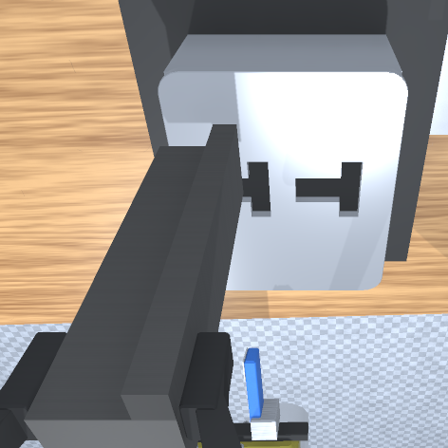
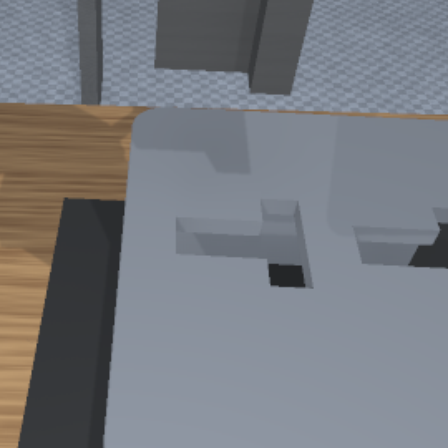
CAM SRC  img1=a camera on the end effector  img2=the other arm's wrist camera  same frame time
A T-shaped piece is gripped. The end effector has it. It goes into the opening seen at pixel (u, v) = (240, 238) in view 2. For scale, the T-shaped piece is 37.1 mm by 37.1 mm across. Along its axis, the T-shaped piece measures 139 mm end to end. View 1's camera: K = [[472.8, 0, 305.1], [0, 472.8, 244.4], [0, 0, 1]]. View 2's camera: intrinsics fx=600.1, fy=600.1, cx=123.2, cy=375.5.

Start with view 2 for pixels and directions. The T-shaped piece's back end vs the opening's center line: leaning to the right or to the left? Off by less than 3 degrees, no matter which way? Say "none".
none
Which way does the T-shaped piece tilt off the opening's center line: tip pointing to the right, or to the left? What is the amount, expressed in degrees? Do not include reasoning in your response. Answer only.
0 degrees
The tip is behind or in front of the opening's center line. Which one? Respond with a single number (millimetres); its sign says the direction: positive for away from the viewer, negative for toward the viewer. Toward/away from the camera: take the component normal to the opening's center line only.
37
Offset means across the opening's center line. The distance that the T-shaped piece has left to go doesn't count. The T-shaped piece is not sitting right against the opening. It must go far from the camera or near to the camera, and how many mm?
Near to the camera, by 37 mm.
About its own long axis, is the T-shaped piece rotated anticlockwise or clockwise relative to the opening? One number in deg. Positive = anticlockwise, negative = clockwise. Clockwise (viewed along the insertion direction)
0
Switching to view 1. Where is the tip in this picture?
(201, 160)
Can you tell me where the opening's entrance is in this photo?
(237, 190)
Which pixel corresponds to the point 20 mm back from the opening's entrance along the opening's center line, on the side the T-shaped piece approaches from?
(233, 210)
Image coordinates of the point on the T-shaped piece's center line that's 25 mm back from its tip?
(192, 189)
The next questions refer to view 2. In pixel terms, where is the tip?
(219, 57)
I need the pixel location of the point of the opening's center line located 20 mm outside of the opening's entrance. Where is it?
(253, 180)
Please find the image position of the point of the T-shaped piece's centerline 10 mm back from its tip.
(224, 21)
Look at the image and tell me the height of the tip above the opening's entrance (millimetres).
33
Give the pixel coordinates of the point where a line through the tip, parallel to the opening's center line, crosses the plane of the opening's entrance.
(204, 158)
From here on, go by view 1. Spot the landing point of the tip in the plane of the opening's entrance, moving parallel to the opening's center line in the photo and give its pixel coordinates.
(212, 129)
